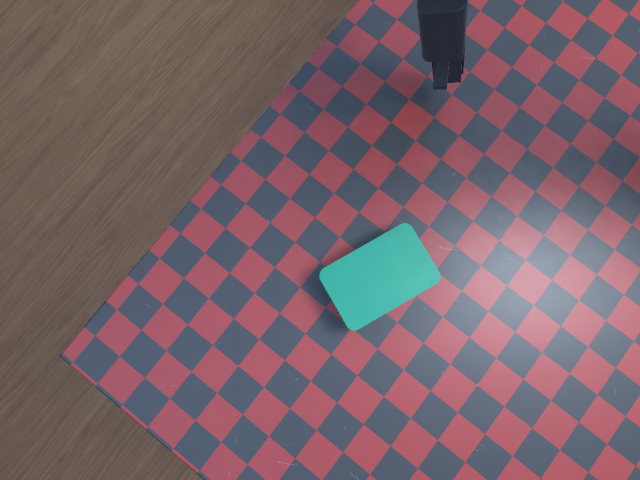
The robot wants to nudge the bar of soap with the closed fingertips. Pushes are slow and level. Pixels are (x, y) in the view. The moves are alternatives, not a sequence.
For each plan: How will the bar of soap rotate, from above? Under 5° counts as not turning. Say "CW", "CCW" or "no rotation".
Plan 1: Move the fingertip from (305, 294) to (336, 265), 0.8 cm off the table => CW
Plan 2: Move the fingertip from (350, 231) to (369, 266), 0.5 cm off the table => no rotation
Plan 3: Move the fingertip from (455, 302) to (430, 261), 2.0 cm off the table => CCW
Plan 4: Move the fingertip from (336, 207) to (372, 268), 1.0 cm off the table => no rotation
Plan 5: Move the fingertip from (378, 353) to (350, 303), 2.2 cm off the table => CW
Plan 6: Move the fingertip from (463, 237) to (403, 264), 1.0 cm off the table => no rotation
